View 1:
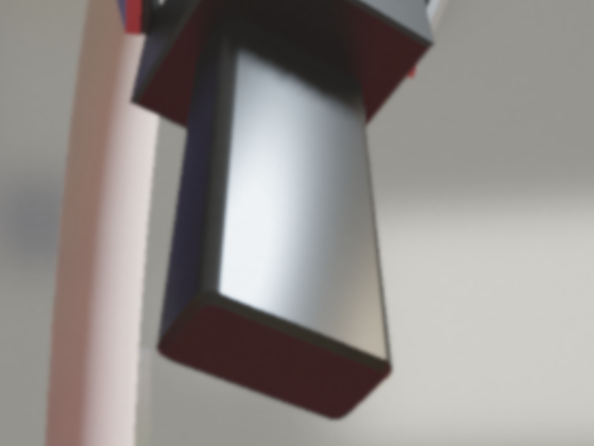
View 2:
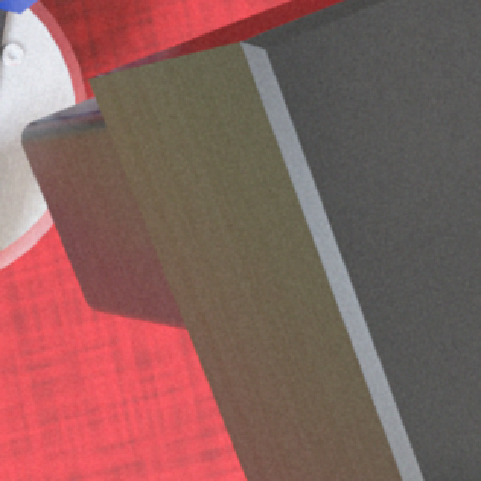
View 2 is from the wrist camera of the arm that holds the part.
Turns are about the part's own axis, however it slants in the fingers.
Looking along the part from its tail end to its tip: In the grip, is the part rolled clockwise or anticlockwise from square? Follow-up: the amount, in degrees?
23° anticlockwise
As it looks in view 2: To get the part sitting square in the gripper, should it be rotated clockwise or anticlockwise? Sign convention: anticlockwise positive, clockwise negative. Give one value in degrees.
-23
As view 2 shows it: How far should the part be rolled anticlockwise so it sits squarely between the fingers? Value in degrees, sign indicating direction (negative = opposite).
-23
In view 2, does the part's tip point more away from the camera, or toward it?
away
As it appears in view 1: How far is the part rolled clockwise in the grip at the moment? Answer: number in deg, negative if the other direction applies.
23
